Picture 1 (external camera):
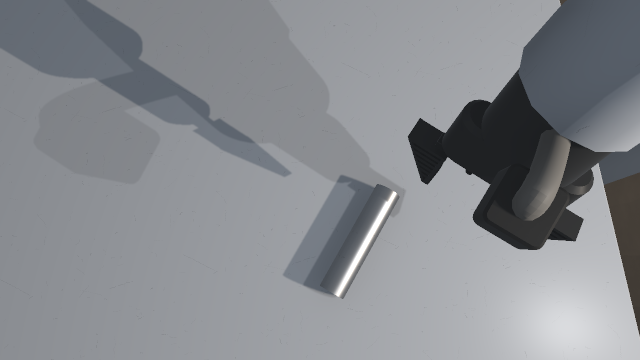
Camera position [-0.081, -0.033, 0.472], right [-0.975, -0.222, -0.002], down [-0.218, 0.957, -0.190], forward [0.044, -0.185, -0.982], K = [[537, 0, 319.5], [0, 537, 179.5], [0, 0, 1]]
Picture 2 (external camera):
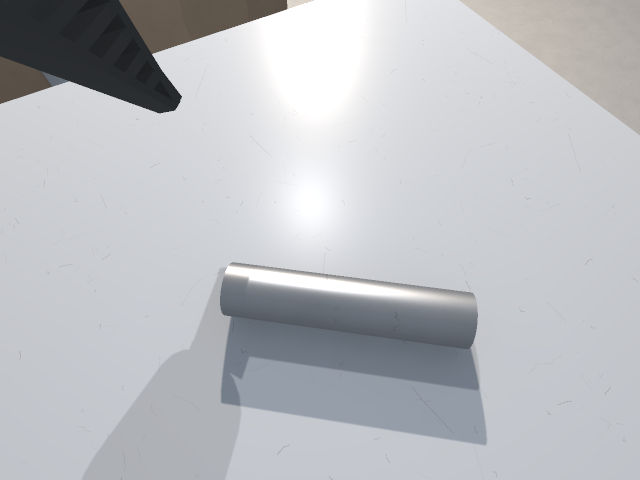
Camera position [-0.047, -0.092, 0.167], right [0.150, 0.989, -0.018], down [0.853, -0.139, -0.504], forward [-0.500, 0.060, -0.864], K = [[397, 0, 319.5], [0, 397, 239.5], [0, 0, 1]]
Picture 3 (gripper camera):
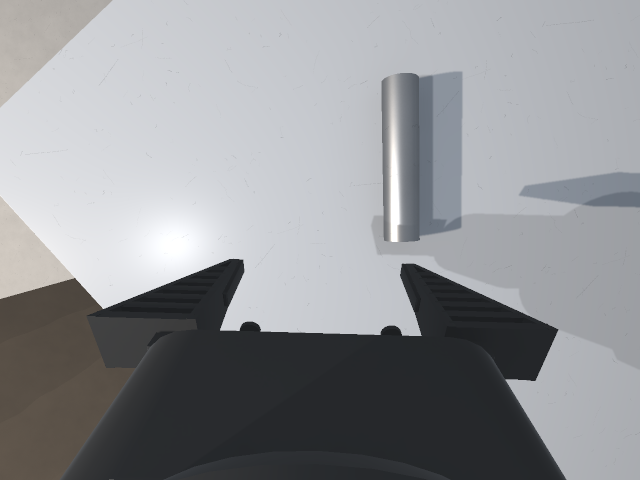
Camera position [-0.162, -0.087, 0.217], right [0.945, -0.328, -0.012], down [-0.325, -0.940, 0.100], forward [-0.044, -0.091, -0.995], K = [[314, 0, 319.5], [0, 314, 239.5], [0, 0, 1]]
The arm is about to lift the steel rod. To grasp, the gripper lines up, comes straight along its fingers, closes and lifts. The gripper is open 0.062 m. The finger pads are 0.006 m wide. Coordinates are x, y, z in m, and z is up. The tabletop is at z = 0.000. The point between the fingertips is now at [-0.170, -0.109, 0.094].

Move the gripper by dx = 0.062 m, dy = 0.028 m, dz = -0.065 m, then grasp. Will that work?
No.
